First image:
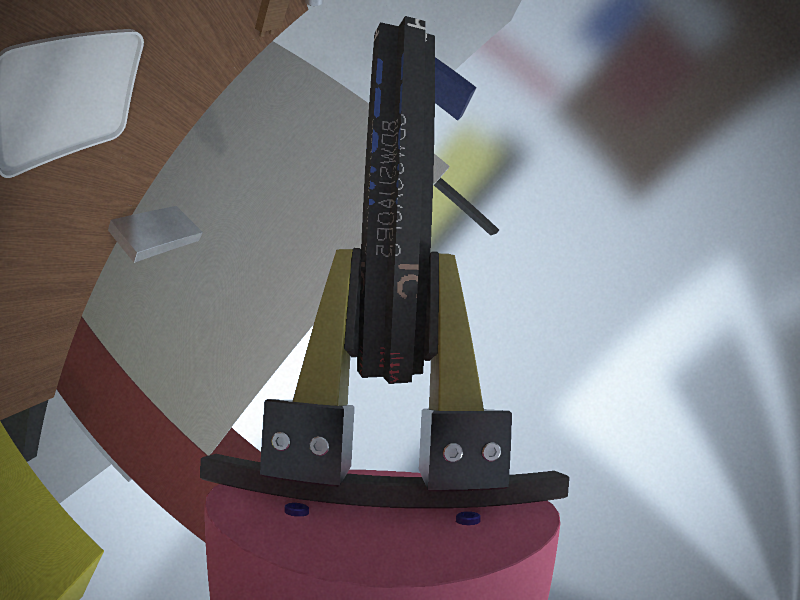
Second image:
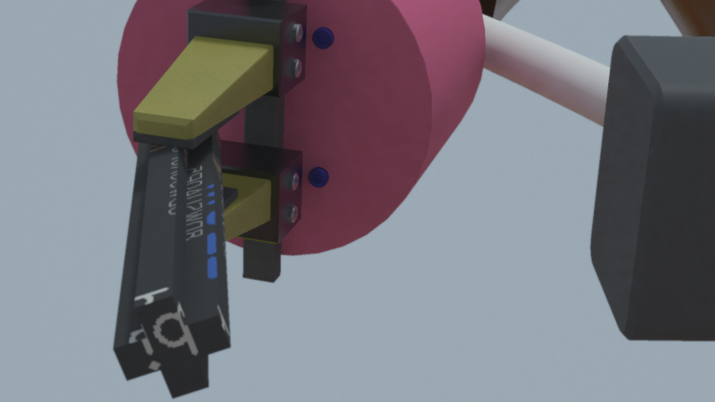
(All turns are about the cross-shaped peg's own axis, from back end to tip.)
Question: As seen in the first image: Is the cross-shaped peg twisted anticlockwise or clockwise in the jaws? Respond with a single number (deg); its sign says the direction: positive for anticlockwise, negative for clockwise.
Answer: -19.0
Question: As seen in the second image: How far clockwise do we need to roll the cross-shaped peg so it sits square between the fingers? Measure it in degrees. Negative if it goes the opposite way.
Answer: +19.0
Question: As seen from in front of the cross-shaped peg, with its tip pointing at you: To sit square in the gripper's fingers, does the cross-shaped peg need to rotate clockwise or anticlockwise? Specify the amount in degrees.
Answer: clockwise, 19.0 deg
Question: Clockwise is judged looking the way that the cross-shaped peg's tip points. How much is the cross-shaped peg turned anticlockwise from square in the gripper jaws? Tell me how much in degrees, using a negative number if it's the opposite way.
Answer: -19.0
